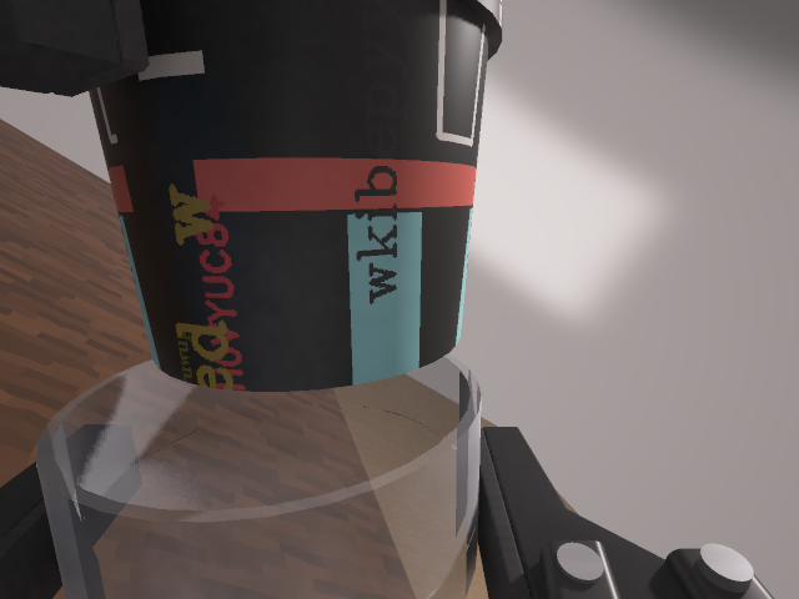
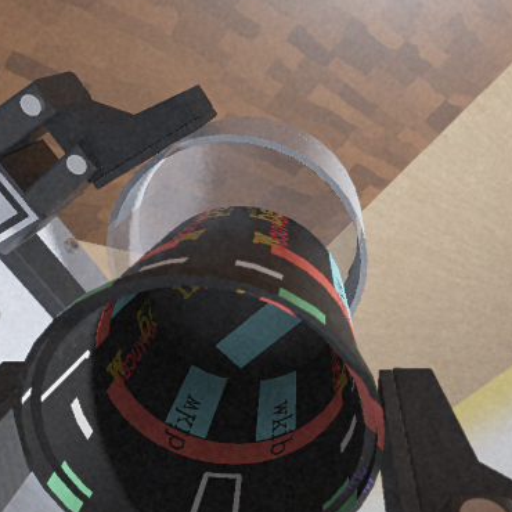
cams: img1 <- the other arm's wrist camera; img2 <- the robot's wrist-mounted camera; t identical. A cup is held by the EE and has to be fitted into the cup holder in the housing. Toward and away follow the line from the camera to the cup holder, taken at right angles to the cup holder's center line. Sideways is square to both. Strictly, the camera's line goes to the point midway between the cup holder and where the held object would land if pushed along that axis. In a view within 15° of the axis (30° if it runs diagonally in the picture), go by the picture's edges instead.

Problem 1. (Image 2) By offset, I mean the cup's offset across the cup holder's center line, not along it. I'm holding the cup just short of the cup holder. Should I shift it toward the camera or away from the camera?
I should shift it toward the camera.
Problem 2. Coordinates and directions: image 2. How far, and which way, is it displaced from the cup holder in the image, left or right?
4.1 mm right
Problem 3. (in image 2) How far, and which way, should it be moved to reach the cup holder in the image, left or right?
4.1 mm left
